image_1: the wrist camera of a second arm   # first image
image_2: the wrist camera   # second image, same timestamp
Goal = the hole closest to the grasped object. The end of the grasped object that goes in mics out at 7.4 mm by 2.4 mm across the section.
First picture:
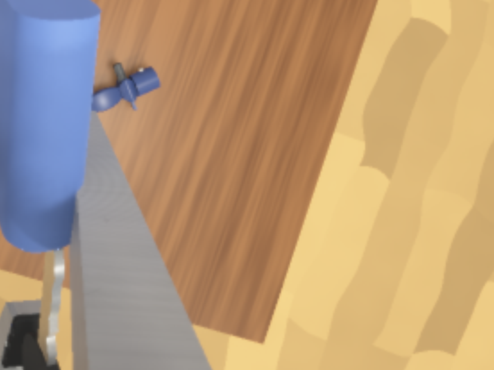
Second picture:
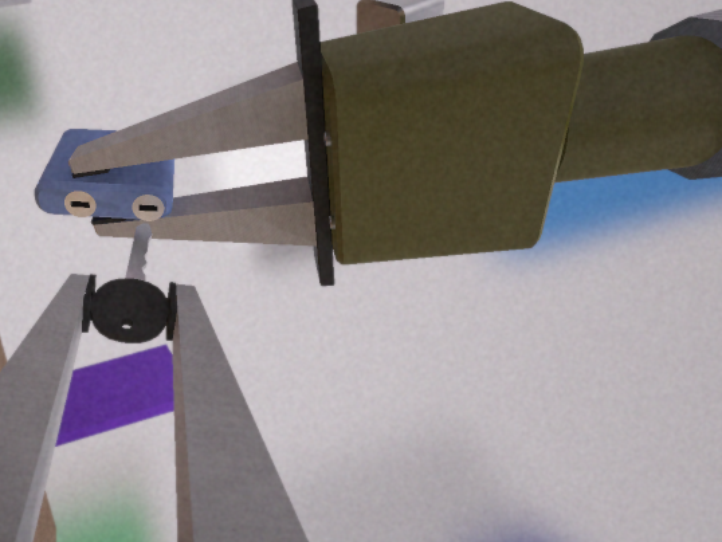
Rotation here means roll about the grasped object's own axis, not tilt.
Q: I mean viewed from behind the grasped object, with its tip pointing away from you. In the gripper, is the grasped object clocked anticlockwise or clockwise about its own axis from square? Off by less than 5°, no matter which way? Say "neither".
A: neither
